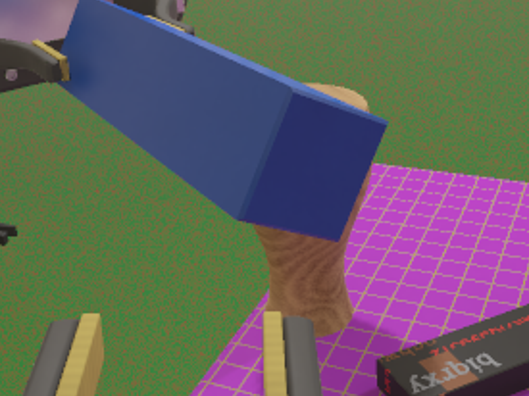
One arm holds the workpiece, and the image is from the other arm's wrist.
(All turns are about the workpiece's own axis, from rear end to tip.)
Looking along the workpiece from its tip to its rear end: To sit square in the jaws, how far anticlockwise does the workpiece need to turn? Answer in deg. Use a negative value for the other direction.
30
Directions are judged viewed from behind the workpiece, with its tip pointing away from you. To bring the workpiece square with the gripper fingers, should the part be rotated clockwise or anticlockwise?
Clockwise
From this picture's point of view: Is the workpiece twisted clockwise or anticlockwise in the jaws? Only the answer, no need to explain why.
Clockwise
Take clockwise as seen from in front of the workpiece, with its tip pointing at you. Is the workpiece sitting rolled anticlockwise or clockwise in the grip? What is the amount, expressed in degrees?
30 degrees clockwise
